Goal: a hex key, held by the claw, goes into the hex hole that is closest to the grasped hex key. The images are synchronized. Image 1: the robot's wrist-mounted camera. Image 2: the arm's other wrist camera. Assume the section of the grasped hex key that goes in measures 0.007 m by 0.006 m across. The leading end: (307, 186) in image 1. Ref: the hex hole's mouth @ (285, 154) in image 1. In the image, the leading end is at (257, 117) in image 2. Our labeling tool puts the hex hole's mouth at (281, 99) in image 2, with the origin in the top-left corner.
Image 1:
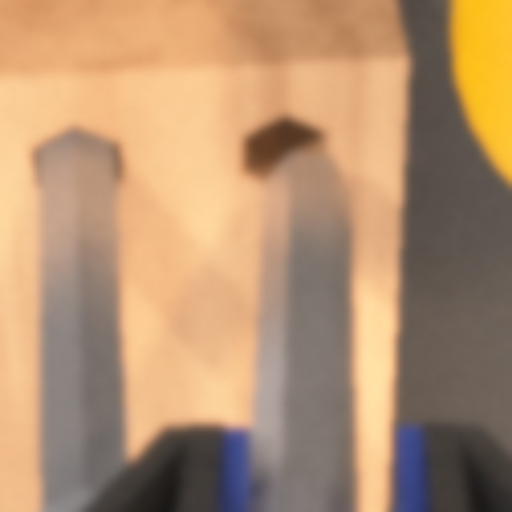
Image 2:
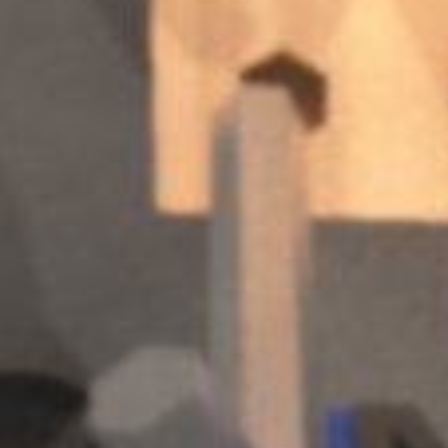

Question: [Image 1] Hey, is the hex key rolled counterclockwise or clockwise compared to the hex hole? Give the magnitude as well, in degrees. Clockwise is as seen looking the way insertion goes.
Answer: 23 degrees counterclockwise
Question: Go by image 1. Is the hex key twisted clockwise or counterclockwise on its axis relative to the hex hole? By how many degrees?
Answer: 23 degrees counterclockwise
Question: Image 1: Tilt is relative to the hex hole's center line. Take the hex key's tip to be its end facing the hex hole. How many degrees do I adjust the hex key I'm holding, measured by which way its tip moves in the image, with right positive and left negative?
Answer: -4°
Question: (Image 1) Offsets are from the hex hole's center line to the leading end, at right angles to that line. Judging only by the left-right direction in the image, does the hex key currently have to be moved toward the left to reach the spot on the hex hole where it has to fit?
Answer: Yes
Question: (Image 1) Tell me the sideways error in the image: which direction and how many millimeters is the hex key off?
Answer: Right, 1 mm
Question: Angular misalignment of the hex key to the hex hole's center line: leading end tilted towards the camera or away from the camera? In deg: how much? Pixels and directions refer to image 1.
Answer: 15 degrees away
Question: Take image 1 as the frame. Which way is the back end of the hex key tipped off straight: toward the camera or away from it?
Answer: The back end is tipped toward the camera.
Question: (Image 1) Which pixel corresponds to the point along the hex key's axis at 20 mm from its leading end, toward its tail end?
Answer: (306, 312)
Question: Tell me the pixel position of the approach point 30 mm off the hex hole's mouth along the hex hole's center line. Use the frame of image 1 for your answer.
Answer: (321, 427)
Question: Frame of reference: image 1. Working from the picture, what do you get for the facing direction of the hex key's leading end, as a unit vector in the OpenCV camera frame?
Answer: [0.00, -0.47, 0.88]
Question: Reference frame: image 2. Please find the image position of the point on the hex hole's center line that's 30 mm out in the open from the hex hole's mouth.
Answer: (245, 255)
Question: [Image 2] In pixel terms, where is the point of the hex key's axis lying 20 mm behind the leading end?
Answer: (262, 285)
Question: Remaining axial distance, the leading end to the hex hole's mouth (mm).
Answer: 4 mm
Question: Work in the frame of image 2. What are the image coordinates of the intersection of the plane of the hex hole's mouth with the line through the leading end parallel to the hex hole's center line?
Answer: (262, 99)
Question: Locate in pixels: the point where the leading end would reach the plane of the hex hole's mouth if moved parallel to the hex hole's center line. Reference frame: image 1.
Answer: (303, 153)
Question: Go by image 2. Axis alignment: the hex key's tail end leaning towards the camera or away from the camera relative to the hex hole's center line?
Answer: away
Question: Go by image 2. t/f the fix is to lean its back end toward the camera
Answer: true
